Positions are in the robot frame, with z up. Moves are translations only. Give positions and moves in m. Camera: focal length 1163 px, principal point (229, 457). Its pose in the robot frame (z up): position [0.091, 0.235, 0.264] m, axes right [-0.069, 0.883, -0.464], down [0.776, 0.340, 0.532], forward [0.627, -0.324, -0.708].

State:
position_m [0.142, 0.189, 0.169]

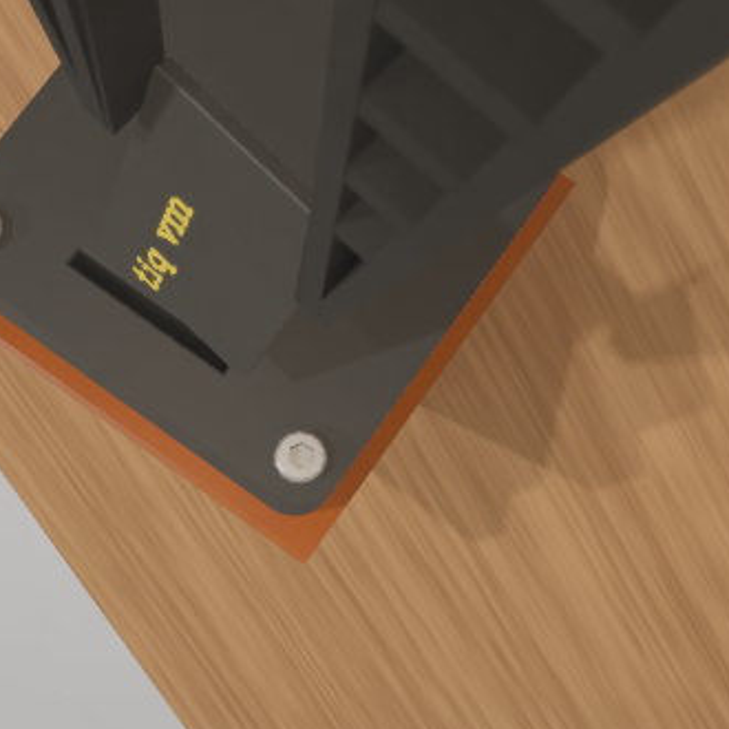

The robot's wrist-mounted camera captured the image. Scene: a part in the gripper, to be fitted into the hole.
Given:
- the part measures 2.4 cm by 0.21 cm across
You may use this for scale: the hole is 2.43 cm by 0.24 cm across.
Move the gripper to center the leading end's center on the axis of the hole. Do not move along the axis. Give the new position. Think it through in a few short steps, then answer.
Now at [0.142, 0.189, 0.169]
Move by [-0.001, -0.004, 0.000]
x: 0.142 - 0.001 = 0.141
y: 0.189 - 0.004 = 0.185
z: 0.169 + 0.000 = 0.169
Answer: [0.141, 0.185, 0.169]
